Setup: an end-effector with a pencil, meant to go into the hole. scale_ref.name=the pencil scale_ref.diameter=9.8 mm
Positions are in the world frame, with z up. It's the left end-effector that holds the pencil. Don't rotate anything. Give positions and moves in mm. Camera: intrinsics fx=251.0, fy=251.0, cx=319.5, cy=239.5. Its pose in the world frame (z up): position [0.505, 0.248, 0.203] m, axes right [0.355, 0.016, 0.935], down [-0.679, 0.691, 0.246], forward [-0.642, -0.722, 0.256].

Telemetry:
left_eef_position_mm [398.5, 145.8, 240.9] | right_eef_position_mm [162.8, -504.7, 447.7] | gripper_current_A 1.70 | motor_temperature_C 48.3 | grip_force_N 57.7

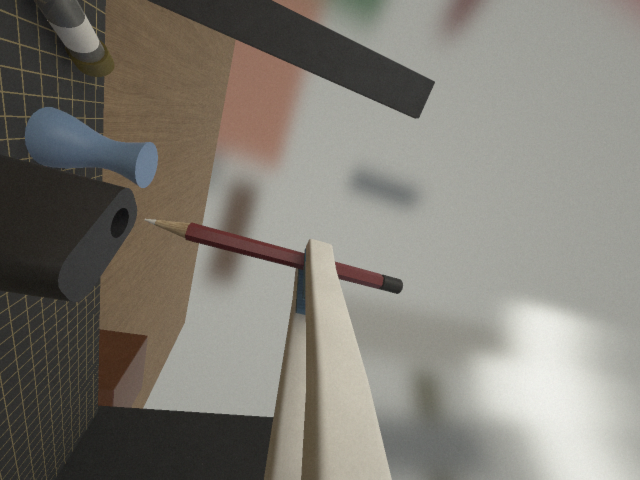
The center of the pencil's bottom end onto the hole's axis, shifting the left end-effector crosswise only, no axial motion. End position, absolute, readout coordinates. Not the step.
[388.1, 142.4, 240.9]
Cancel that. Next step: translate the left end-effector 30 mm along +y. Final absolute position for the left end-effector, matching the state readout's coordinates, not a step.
[398.5, 175.8, 240.9]
